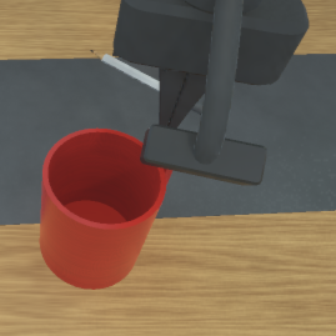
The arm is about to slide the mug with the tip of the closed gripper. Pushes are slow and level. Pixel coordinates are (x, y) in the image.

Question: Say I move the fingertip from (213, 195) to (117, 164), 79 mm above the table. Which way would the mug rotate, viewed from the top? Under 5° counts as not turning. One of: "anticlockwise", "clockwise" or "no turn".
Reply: anticlockwise
